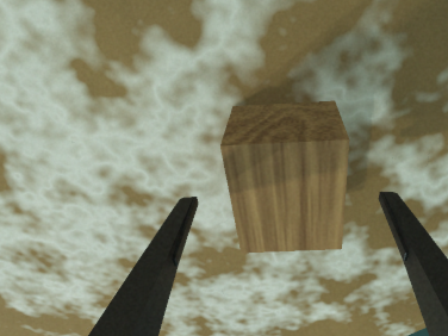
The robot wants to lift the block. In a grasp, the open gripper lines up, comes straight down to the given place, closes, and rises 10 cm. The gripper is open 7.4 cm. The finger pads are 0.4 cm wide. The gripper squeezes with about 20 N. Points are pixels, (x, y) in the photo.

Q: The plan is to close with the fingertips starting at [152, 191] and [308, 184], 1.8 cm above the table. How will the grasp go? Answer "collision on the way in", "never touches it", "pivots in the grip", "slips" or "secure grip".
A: collision on the way in
